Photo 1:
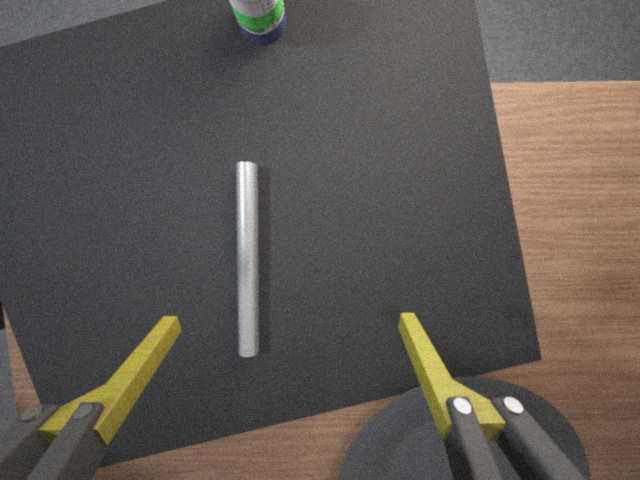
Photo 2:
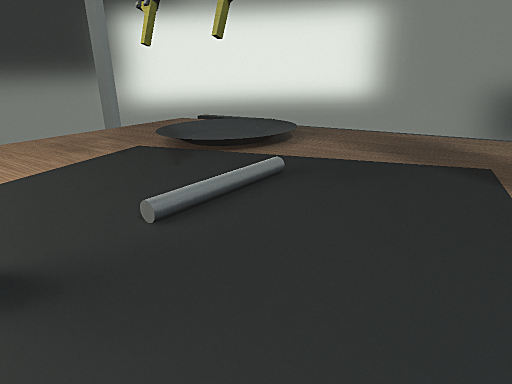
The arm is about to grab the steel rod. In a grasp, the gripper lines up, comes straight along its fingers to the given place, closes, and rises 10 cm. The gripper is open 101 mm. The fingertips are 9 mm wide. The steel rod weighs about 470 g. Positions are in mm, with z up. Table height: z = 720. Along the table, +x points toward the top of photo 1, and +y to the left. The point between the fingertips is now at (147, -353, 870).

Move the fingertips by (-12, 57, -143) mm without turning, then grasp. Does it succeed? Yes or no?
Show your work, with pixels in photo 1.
Open fingertips: (199, 276) and (299, 275)
Their height above the table: 8 mm
Way in: clear.
The fingers overlap it by 15 mm from their tips.
Width at the pads: 19 mm
Once gripped, the pads press on it head-on.
Weight: about 470 g
Center of mass: (247, 261)
The pads can hold that.
Answer: Yes

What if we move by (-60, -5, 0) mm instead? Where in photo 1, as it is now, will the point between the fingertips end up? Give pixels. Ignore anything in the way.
(301, 443)

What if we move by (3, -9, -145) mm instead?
(314, 260)
